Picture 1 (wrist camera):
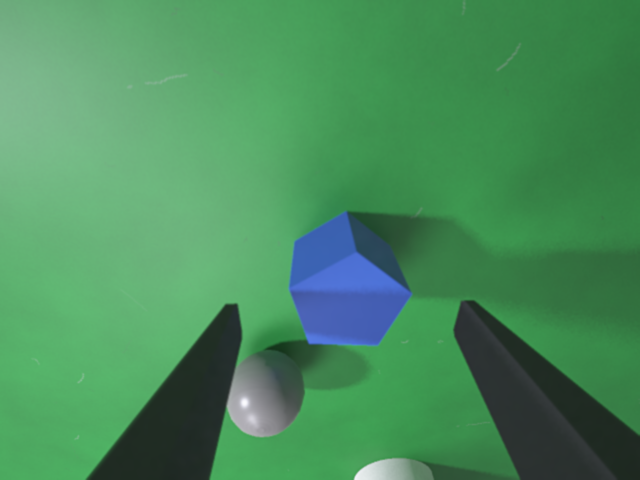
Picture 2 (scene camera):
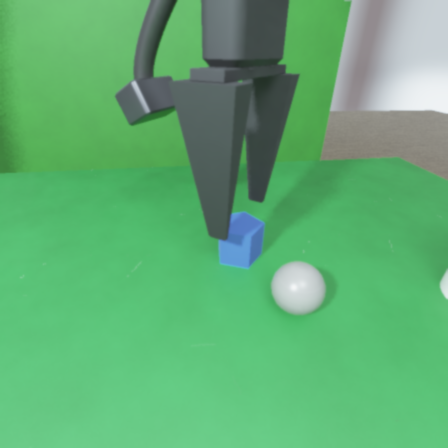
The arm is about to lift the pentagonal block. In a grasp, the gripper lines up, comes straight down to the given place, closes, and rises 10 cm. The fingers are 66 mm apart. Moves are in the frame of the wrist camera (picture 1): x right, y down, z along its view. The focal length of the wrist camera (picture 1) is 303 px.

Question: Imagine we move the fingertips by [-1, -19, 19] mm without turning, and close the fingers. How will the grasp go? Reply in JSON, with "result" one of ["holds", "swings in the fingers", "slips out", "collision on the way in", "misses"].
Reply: {"result": "holds"}

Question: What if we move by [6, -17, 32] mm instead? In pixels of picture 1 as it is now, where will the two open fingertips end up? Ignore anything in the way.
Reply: [274, 257] and [435, 255]

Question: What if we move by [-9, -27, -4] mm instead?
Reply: [206, 229] and [433, 227]

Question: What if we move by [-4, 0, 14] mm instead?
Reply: [240, 308] and [428, 305]

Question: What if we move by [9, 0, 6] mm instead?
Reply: [272, 314] and [475, 311]

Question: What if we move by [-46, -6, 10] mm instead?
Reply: [111, 294] and [308, 291]

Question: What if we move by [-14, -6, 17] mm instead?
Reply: [213, 289] and [396, 286]
